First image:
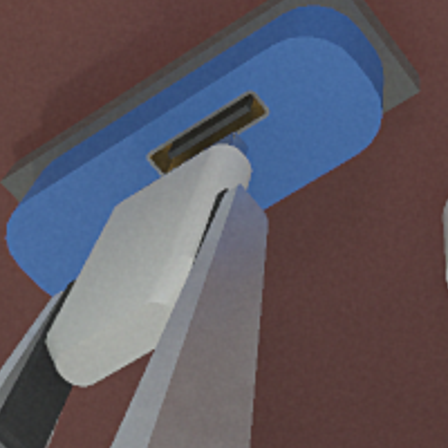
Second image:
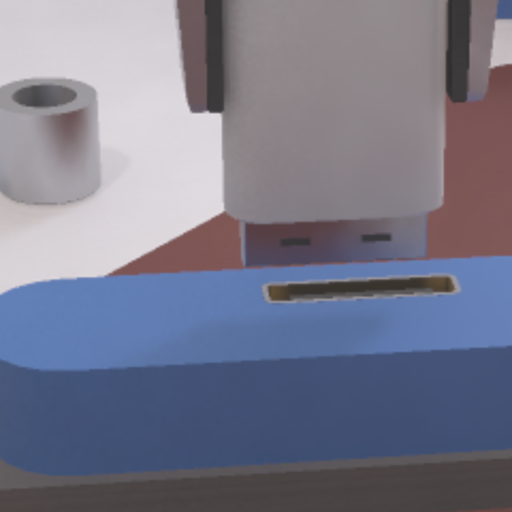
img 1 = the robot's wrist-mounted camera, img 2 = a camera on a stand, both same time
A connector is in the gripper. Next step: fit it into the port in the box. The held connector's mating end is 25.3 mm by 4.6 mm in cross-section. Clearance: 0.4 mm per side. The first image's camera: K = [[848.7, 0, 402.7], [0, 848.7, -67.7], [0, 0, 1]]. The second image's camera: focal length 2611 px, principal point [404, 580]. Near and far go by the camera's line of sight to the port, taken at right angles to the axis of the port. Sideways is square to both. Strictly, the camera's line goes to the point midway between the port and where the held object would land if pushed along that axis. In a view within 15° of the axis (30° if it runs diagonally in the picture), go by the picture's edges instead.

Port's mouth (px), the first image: [207, 134]
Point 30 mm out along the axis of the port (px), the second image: [362, 84]
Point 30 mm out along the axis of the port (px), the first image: [168, 228]
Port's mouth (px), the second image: [361, 288]
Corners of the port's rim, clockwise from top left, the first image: [148, 156], [251, 92], [267, 112], [165, 175]
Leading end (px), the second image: [333, 256]
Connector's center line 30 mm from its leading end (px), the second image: [333, 47]
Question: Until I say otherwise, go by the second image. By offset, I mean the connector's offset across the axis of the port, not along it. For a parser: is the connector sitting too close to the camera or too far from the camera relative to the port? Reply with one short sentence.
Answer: It is too close to the camera.
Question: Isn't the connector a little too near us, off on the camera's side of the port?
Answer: Yes
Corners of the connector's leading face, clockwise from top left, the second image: [240, 254], [421, 245], [427, 258], [243, 268]
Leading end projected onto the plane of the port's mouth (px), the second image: [333, 297]
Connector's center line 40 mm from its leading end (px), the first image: [128, 320]
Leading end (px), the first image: [191, 170]
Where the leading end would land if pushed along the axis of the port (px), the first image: [198, 153]
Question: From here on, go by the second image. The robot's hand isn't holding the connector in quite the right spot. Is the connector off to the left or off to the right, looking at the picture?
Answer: It's off to the left.
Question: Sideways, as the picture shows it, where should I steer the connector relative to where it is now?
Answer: Further right
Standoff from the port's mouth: 6.2 mm
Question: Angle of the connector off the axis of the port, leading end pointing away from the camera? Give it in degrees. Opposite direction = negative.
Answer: 0
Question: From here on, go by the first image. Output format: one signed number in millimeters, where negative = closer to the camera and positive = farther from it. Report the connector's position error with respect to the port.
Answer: 4.8
